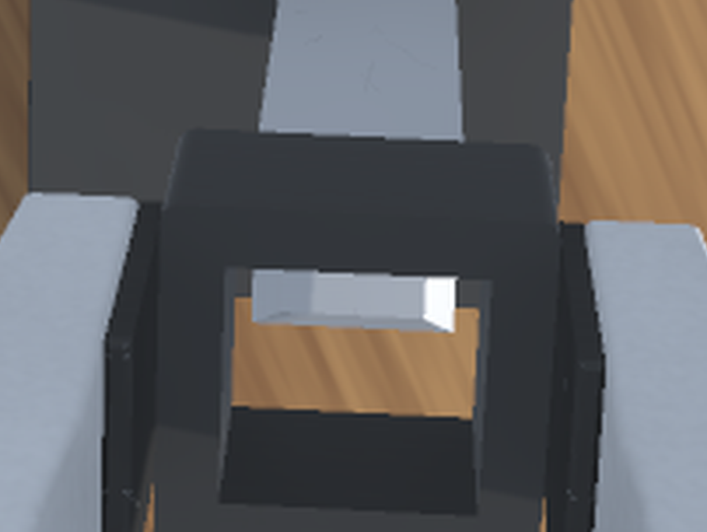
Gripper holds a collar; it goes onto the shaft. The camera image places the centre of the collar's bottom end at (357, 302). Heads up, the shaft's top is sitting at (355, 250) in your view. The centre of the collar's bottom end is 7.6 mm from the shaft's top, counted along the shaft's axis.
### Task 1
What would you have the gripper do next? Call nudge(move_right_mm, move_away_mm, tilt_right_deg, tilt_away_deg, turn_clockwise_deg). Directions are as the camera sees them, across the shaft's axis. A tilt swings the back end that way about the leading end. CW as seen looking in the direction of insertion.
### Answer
nudge(-0.3, 0.4, 0, 0, 0)

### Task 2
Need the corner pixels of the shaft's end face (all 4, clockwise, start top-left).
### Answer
(285, 180), (431, 187), (424, 318), (281, 311)

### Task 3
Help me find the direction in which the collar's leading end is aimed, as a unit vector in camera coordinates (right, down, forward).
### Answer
[0.02, -0.24, 0.97]

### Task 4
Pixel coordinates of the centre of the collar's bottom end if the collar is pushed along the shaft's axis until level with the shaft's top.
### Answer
(359, 243)
